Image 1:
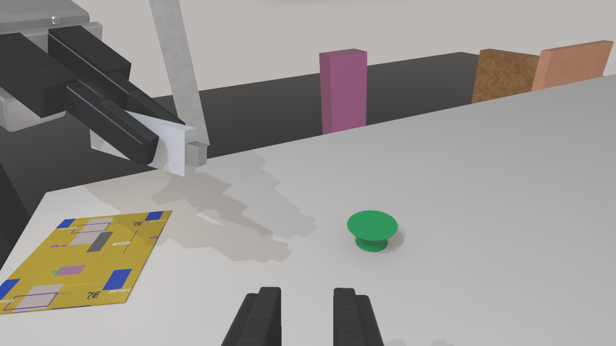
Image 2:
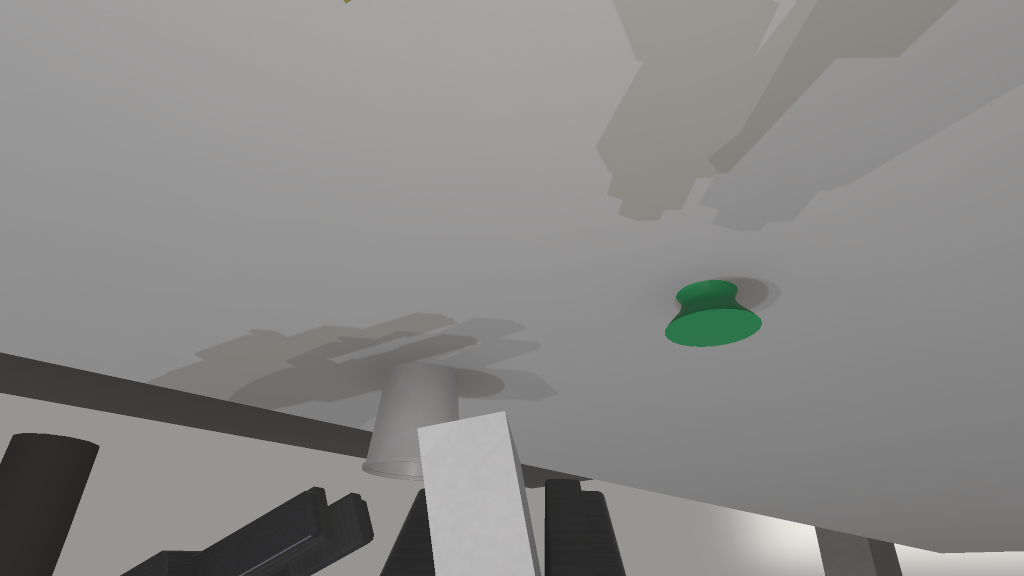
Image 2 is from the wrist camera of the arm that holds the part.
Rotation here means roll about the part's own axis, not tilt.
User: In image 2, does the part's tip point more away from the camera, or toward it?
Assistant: Away
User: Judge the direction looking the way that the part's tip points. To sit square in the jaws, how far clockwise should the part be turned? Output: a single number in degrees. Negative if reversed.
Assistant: 11.6
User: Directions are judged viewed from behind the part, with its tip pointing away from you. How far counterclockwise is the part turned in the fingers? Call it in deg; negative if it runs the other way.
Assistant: 11.6
